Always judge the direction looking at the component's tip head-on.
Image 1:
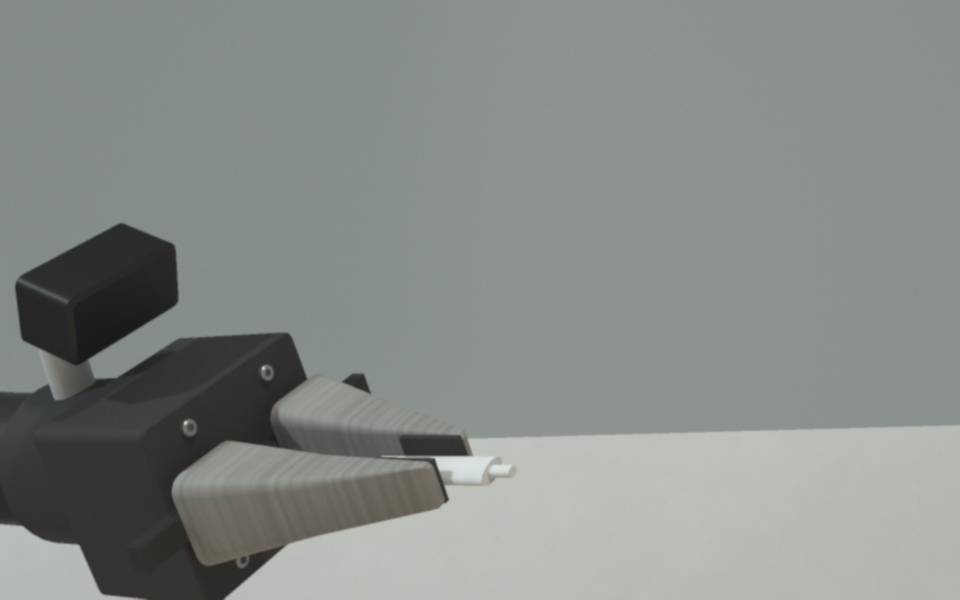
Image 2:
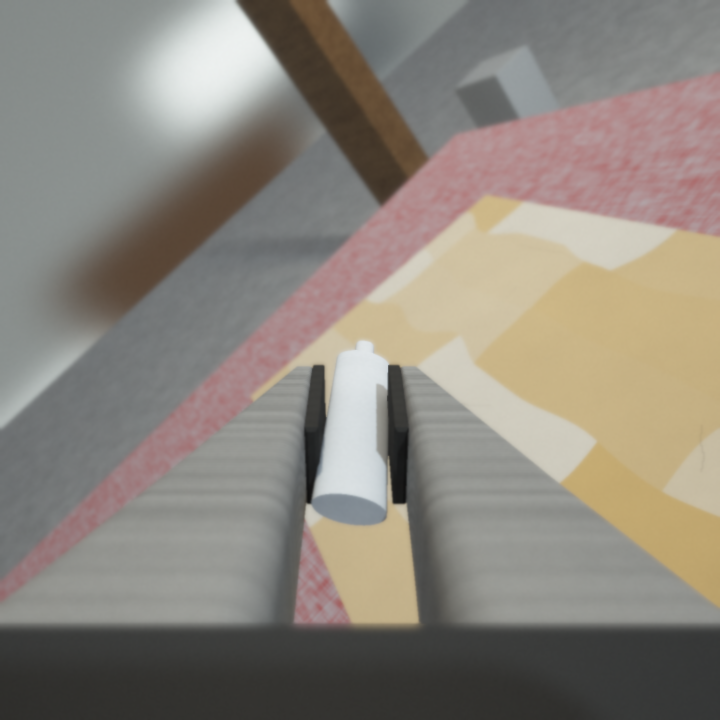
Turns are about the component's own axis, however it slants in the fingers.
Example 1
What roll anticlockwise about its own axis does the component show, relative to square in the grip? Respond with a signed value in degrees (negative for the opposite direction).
11
